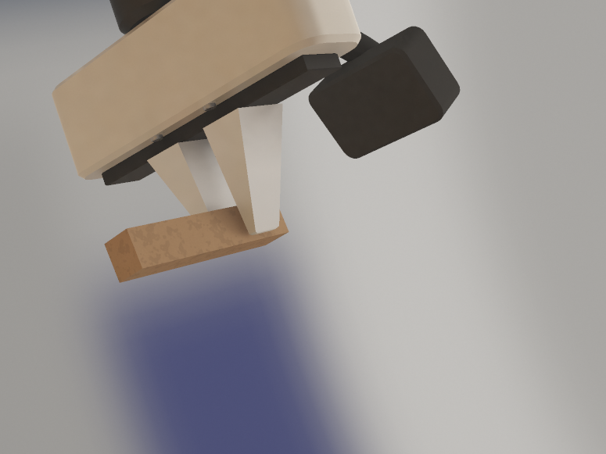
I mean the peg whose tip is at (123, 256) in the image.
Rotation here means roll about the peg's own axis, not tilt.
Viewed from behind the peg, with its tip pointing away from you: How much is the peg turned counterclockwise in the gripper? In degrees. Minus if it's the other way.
-5
